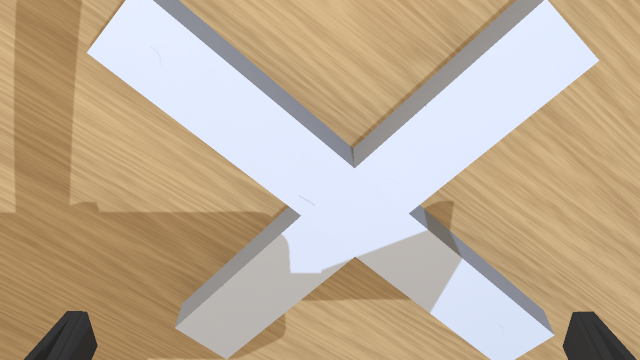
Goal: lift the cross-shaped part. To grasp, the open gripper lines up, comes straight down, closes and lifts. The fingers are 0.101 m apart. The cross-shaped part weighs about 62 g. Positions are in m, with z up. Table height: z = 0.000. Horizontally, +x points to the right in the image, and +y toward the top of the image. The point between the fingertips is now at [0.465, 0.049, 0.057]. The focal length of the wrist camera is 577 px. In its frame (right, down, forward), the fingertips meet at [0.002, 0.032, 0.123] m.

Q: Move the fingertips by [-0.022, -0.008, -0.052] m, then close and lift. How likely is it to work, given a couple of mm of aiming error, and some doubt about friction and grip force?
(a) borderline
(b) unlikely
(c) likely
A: b

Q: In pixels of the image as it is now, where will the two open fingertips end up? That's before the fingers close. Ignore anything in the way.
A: [85, 216] and [424, 216]
